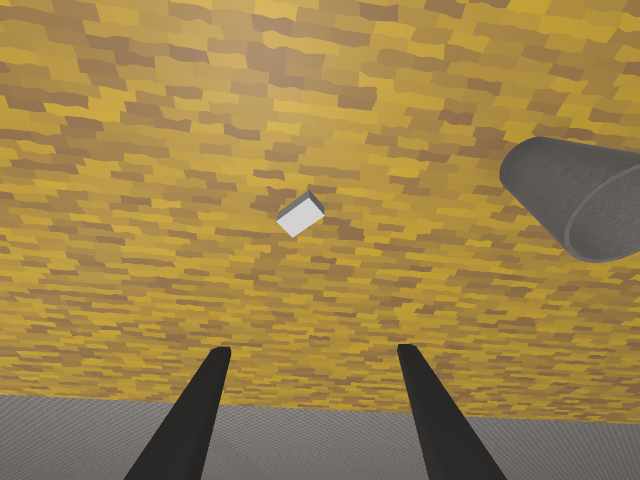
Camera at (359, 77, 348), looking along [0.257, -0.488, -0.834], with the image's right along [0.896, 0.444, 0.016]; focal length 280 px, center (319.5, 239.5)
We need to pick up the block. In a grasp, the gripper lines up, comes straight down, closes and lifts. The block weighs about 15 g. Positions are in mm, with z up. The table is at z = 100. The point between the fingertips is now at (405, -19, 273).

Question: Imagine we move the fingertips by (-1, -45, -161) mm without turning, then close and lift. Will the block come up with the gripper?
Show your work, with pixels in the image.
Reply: Open fingertips: (256, 232) and (329, 231)
Their height above the table: 12 mm
Way in: clear.
The fingers overlap it by 6 mm from their tips.
They meet a corner or a slope.
That's too steep for friction to hold.
Answer: No
